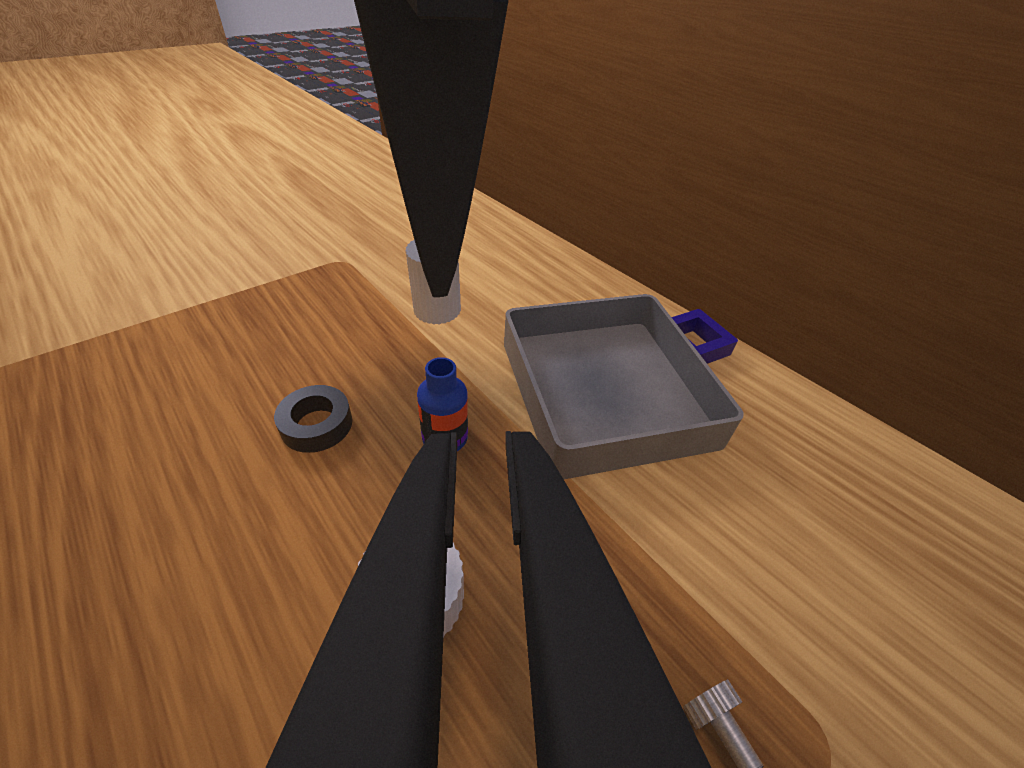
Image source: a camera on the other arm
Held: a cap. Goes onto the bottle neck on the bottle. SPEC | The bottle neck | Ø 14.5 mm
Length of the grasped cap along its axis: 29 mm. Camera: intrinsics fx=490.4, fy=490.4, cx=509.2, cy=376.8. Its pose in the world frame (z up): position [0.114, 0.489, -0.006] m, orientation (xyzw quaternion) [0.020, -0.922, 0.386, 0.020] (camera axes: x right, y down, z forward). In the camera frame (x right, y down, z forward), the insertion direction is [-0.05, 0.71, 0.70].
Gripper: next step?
It's lined up and straight, so guide it straight on.
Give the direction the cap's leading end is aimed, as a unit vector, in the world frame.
[-0.02, -0.03, -1.00]
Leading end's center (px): (437, 309)
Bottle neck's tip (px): (440, 367)
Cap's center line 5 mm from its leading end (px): (436, 299)
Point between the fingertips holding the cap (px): (433, 274)
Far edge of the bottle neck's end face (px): (440, 356)
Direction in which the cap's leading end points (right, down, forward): [-0.03, 0.69, 0.72]
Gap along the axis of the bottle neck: 34 mm
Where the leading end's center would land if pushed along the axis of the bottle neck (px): (441, 367)
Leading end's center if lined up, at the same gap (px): (437, 308)
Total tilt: 2 degrees
